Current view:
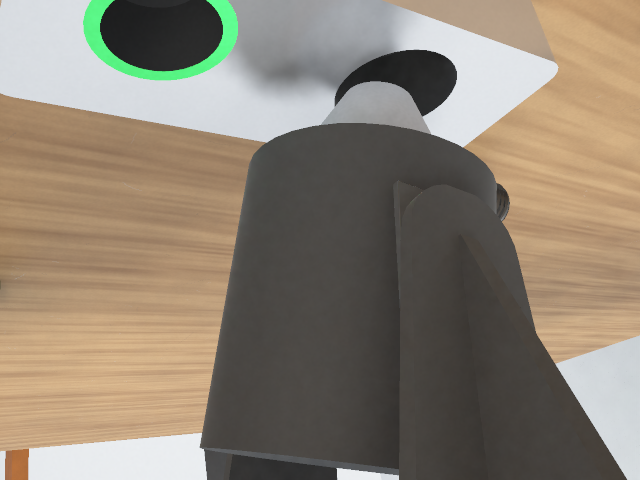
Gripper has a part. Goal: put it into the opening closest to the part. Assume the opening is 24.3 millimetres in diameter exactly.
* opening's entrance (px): [395, 92]
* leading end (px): [378, 101]
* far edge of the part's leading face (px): [383, 120]
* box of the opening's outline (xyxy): [334, 49, 456, 128]
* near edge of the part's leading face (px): [372, 81]
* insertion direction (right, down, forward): [-0.18, -0.90, 0.39]
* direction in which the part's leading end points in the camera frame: [0.12, -0.93, 0.35]
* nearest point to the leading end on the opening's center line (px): [399, 106]
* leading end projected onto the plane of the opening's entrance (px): [374, 88]
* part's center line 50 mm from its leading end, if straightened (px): [445, 361]
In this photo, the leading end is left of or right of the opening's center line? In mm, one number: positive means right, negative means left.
-3.6
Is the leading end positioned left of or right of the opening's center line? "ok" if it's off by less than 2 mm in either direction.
left
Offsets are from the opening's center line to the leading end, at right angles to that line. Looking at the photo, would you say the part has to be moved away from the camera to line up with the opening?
Yes
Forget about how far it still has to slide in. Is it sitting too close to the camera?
Yes
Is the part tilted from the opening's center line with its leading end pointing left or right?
right
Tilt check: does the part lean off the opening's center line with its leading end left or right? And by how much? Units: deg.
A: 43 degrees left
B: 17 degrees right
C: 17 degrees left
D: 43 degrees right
B
